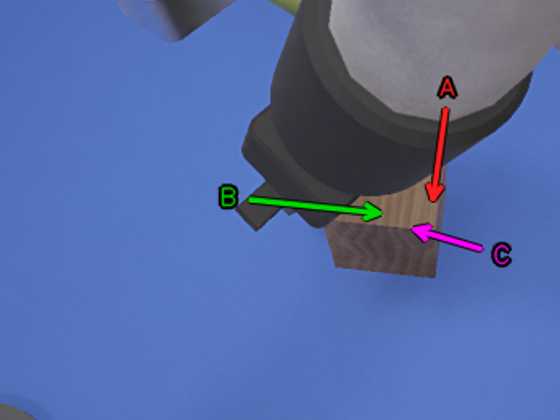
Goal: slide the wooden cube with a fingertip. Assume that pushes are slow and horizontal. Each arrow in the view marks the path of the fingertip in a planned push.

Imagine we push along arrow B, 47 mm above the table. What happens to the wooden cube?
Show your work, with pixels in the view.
The push goes from (250, 199) to (378, 213).
In the view, it goes mostly right.
The center of mass is at (389, 204). Projected to the push's height, it's at (388, 188).
The push's line passes below the center of mass.
Pushing right, below the center of mass, turns it counterclockwise.
Answer: It slides, and turns counterclockwise by about 40° (seen from above).
